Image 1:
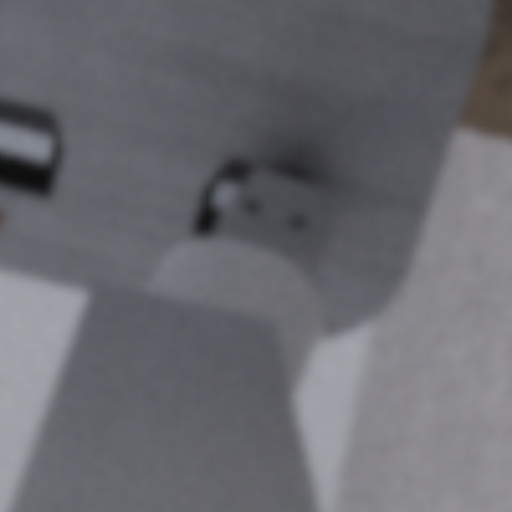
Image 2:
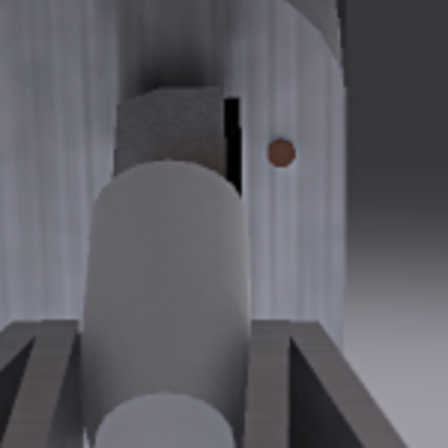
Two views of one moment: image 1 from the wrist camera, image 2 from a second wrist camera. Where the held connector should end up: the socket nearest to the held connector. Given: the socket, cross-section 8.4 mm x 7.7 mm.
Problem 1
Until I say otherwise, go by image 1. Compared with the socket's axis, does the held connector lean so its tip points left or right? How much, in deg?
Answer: Right, 9°
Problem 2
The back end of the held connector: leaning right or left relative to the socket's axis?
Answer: Left
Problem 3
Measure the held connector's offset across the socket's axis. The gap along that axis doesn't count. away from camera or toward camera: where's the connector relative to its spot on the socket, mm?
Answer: toward camera, 1 mm
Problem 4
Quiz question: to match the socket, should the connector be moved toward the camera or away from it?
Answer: Away from it
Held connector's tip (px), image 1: (281, 216)
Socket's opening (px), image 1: (254, 209)
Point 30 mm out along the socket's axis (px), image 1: (208, 447)
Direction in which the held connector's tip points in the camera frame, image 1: [0.21, -0.38, 0.90]
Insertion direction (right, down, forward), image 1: [0.05, -0.40, 0.92]
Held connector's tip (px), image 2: (171, 135)
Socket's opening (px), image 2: (187, 152)
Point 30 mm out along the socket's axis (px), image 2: (165, 370)
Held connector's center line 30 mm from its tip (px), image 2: (165, 419)
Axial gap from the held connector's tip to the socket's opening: 2 mm
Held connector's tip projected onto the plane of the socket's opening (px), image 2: (172, 126)
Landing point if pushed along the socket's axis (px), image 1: (283, 205)
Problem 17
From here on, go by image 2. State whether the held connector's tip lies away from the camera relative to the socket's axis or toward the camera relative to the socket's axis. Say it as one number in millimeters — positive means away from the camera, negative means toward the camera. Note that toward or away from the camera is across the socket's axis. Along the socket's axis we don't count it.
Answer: -2
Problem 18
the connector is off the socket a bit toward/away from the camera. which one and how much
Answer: toward, 2 mm
